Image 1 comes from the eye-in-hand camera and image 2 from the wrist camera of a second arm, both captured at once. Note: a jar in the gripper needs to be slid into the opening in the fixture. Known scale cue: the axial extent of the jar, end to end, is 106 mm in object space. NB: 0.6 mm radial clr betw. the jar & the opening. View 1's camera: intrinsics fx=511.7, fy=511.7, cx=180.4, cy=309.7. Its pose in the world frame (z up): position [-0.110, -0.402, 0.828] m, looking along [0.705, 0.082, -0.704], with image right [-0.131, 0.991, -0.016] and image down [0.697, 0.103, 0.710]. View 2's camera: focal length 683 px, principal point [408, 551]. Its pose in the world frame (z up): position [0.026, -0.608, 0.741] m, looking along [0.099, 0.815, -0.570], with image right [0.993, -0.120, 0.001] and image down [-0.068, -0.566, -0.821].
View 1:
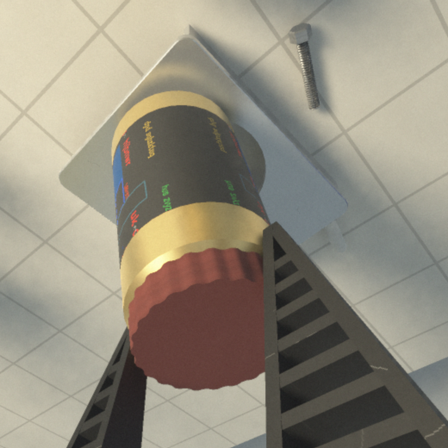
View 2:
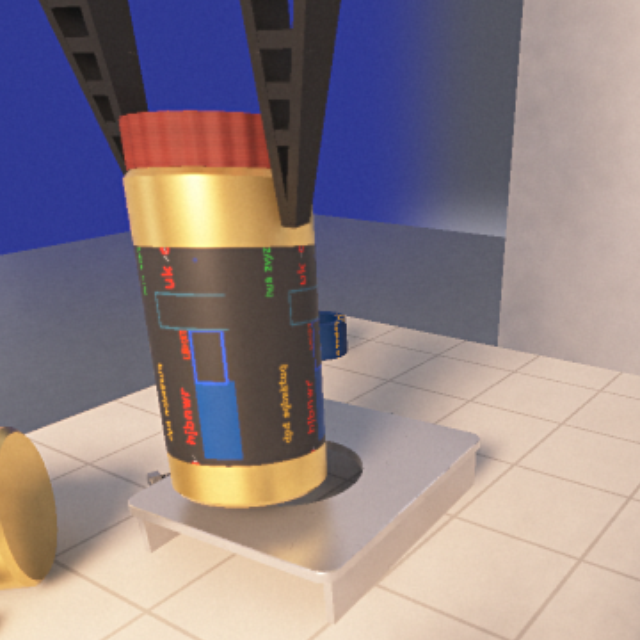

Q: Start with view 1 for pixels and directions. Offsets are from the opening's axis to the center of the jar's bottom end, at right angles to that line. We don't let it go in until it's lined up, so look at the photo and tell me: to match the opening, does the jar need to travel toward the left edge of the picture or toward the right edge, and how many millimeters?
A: Toward the right edge, 14.5 mm
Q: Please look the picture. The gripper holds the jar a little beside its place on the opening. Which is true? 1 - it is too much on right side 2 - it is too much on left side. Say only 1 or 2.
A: 2
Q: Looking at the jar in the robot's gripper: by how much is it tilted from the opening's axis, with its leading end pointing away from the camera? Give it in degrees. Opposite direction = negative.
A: -2
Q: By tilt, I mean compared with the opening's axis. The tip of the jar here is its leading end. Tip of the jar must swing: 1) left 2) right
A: 2
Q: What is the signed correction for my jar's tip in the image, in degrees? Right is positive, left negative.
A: 8°
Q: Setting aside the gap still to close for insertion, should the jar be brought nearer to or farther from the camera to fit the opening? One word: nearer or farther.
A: farther
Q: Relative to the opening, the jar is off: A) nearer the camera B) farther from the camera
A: A
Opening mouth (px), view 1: [206, 174]
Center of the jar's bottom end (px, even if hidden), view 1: [173, 149]
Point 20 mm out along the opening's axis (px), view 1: [207, 199]
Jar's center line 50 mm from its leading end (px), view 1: [189, 221]
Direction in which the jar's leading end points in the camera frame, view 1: [-0.13, -0.73, 0.67]
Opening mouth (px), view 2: [291, 469]
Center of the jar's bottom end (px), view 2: [251, 480]
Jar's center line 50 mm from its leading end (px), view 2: [235, 330]
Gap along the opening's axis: 0.49 cm
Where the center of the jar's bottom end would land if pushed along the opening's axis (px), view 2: [253, 493]
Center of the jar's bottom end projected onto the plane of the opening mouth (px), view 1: [173, 144]
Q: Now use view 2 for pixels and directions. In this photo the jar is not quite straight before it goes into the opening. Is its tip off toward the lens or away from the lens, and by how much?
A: Toward the lens, 8°
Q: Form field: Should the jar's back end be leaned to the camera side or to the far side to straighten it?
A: The back end should be leaned 8° to the camera side.
